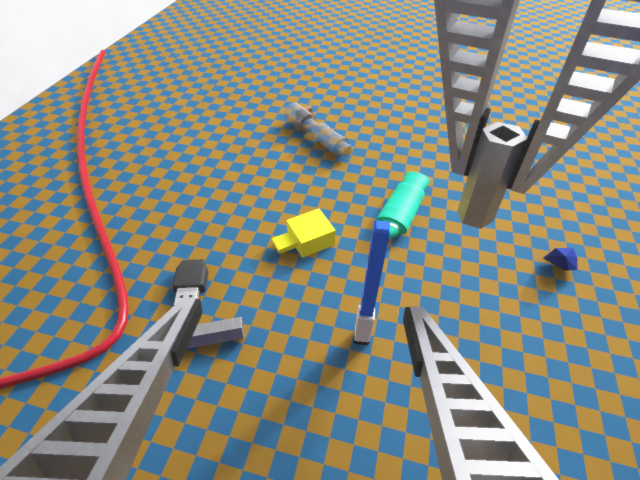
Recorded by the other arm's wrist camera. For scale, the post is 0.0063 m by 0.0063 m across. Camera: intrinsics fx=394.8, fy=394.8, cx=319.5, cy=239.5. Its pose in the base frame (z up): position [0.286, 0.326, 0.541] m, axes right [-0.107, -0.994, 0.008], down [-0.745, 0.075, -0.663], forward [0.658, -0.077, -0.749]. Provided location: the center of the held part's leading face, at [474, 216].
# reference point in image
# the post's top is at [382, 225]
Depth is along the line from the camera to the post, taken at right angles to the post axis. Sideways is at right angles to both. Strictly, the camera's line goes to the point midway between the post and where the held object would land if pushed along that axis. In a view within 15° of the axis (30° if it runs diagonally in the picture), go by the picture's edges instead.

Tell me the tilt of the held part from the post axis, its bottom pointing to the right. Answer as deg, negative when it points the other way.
3
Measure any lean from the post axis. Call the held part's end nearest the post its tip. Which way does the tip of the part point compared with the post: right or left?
Right
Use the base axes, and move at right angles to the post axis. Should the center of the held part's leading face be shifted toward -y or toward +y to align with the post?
+y
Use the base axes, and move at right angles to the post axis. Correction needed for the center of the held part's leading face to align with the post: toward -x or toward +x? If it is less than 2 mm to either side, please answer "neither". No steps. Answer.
+x
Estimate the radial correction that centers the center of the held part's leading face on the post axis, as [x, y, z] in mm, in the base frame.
[3.0, 34.2, 0.0]
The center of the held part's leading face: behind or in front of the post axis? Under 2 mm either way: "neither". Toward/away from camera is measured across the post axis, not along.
behind
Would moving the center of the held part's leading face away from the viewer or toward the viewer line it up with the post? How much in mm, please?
13.4 mm toward
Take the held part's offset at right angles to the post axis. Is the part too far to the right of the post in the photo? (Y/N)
Y
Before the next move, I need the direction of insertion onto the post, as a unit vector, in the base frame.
[0.00, 0.00, -1.00]
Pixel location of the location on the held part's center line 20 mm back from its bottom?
[489, 174]
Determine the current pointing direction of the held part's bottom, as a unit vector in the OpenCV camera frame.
[0.04, 0.67, 0.74]
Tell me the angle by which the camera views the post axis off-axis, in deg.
44
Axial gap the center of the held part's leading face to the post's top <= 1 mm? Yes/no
no
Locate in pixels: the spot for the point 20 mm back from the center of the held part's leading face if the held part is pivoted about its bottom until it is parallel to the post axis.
[492, 174]
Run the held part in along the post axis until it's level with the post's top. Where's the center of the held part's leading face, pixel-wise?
[471, 224]
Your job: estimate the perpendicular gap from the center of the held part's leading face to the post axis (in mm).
34.3
